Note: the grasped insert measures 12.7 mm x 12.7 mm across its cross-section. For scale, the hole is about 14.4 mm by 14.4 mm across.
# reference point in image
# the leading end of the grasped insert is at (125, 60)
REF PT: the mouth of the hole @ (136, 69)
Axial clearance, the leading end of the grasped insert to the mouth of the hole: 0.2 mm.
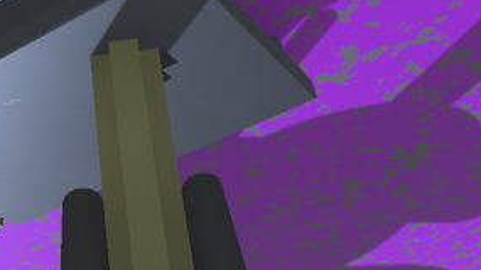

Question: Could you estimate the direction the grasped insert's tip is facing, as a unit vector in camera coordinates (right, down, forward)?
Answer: [-0.09, -0.76, 0.64]

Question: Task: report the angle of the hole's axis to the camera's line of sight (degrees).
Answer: 54 deg

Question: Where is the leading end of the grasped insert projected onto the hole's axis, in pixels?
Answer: (136, 69)

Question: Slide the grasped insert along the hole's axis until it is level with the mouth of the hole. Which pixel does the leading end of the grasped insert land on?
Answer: (125, 60)

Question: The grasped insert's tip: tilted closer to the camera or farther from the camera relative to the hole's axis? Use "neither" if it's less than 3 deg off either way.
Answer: neither

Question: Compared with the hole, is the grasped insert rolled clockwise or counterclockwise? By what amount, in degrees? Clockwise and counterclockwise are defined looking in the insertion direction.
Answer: clockwise, 31 deg

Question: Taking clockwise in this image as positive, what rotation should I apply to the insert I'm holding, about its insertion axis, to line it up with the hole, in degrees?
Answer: -31°

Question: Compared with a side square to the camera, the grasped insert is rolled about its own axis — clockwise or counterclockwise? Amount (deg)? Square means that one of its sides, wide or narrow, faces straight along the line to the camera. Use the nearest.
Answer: 0 deg

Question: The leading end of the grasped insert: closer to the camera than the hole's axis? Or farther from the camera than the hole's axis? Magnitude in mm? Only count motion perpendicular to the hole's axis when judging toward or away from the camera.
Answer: closer, 3.4 mm

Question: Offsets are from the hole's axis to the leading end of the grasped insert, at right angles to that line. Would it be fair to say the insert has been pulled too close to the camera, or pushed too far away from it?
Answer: pulled

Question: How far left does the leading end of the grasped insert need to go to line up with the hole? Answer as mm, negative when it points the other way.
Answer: -2.0
